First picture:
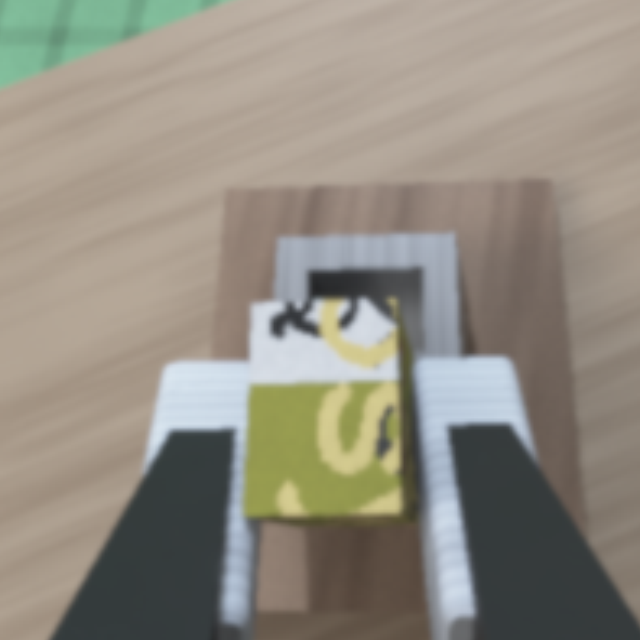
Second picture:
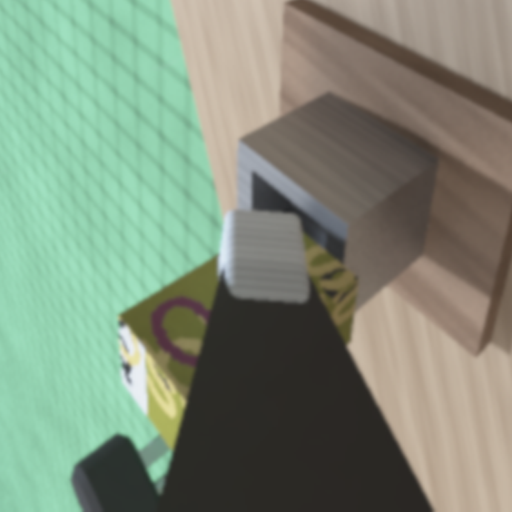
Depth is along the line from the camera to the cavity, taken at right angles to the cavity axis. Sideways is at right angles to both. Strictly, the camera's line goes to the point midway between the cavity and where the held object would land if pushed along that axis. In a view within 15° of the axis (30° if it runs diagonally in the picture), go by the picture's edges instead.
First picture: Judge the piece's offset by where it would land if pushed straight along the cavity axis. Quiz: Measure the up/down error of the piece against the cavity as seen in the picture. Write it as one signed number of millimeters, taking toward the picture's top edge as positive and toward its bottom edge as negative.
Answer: -10.1 mm

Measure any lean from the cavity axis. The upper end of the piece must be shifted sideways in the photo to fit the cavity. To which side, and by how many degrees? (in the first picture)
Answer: Left, 2.0°

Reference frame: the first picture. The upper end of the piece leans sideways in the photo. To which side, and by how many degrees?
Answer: Right, 2.0°

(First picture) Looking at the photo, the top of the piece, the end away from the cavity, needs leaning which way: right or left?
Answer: left
